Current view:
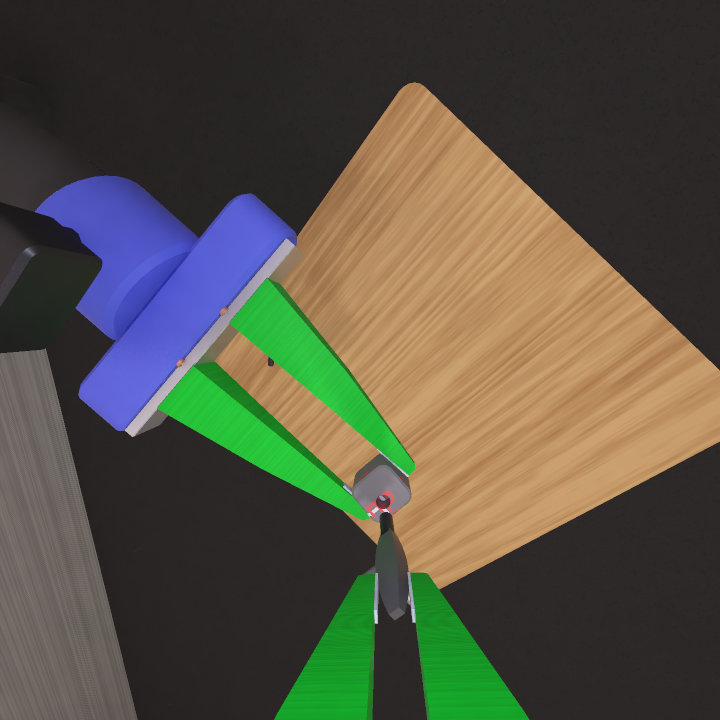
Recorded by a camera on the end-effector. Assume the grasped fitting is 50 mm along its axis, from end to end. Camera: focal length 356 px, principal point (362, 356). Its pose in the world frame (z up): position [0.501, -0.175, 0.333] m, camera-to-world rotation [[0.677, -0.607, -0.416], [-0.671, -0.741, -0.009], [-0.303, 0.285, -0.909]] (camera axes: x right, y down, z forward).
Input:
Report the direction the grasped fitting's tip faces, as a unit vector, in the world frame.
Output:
[-0.28, 0.17, -0.95]
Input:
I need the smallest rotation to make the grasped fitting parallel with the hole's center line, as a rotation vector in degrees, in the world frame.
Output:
[-9, 4, 3]
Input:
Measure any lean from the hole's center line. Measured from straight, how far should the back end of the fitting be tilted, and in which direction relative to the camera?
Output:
10°, toward the camera
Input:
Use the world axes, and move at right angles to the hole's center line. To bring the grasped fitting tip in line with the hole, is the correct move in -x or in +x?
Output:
+x
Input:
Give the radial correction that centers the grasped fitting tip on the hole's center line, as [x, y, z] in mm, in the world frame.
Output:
[1.4, 3.6, -0.5]
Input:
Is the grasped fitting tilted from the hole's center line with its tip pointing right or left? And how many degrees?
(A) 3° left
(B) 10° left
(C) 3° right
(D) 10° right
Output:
A
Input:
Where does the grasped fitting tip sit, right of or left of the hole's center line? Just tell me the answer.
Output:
right
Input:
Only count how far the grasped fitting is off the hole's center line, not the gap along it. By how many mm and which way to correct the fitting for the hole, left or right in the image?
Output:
1.2 mm left
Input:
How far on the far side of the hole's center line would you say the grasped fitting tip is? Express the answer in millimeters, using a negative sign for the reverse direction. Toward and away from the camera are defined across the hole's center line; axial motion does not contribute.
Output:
3.7
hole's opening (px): (383, 502)
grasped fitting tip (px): (385, 517)
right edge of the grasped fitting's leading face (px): (392, 517)
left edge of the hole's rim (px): (375, 502)
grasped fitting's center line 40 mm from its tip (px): (394, 589)
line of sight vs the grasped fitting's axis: 38°
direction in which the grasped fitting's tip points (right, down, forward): [-0.01, -0.23, 0.97]
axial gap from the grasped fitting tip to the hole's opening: 8.2 mm
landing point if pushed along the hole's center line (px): (385, 509)
